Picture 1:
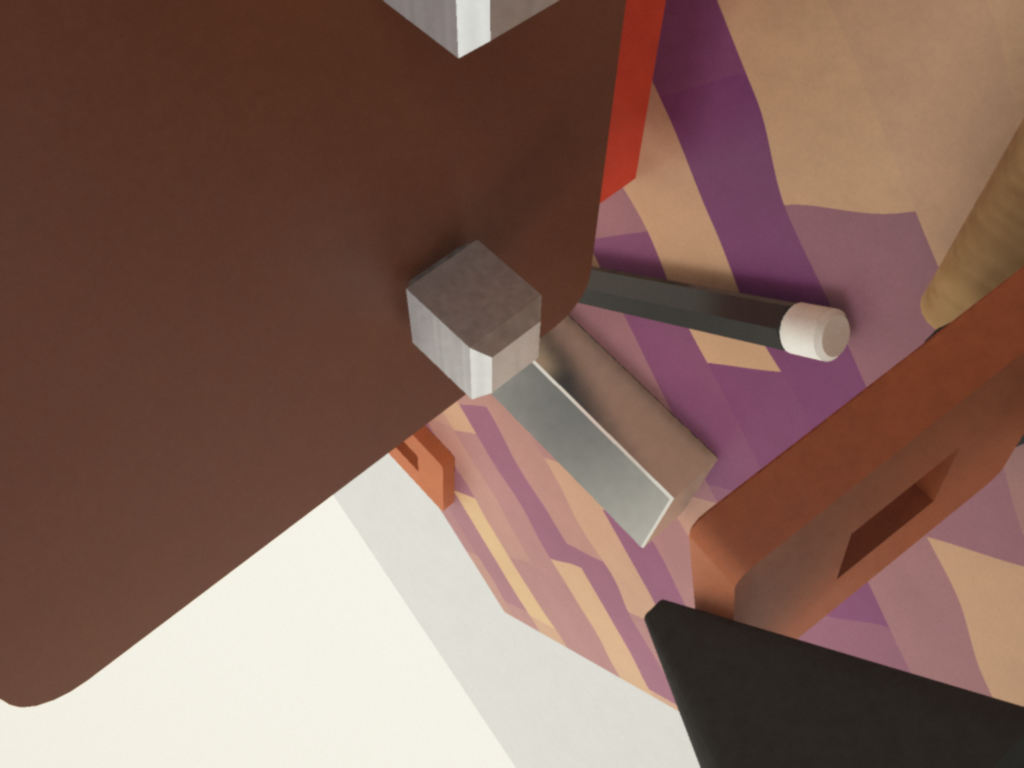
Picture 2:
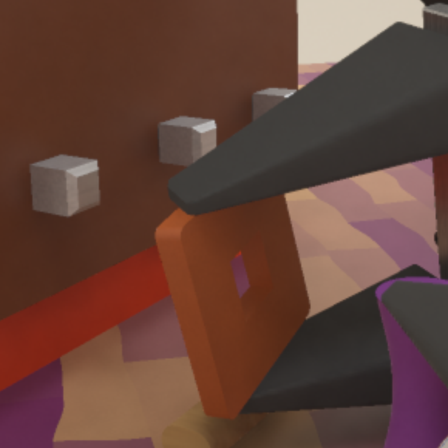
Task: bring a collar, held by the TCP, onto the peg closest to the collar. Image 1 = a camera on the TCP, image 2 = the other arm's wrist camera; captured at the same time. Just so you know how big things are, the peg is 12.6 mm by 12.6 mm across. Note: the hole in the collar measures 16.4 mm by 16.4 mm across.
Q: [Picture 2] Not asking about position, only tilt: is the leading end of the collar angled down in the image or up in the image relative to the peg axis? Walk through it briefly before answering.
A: Leading end at (228,274)
10 mm back along its center line: (263,275)
If it were straight, that would be at (263,281)
The difference has a component of 6.3 px up in the image
At about 4.14 px/mm, that's 6.3 / 4.14 = 1.5 mm
Its back end leans asin(1.5 / 10) = 9° that way, so its leading end points down in the image
Final answer: Down

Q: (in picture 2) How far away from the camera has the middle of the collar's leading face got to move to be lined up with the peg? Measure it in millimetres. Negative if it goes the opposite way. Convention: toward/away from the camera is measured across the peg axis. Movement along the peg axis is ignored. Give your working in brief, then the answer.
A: Picture 2: leading end at (228,274), peg at (88,189)
Picture 1: leading end at (852,475), peg at (516,357)
Let g be the gap along the axis, d the offset away from picture 2's camera, and s the offset downward in picture 2
s ≈ 14.6 mm
In picture 2 it looks 37.9 mm out along the axis: 0.77 g + 0.64 d - 0.02 s = 37.9
In picture 1 it looks 39.9 mm out along the axis: 0.92 g - 0.27 d + 0.29 s = 39.9
Solving: g = 41.6 mm, d = 9.6 mm
Final answer: -9.6

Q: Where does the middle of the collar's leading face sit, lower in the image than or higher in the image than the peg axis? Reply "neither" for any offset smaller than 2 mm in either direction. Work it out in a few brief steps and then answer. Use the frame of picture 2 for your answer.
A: Leading end at (228,274), peg at (88,189)
Gap along the axis ≈ 41.6 mm
Pushed straight on, it lands at (100,246)
Its miss has a component of 54.5 px down in the image
Scale that way ≈ 3.72 px/mm
Offset = 54.5 / 3.72 = 14.7 mm
Final answer: Lower

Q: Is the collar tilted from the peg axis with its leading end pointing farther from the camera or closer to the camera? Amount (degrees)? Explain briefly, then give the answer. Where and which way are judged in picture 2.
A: If it were straight, the collar would be seen about 59° from end-on
It's seen about 60° from end-on
Its back end leans 60 - 59 = 1° farther from the camera, so its leading end points closer to the camera
Final answer: 1° closer

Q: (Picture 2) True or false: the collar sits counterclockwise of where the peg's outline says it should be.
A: True.
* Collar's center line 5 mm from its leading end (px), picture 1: (883,504)
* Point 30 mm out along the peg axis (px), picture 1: (681,509)
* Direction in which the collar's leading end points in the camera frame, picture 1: [-0.57, -0.66, 0.49]
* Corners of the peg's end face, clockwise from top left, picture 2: (76,177), (98,169), (99,200), (78,208)
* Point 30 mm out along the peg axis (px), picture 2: (180,204)
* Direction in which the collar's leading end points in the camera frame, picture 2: [-0.85, 0.05, 0.53]
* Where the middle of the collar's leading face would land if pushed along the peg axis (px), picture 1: (608,274)
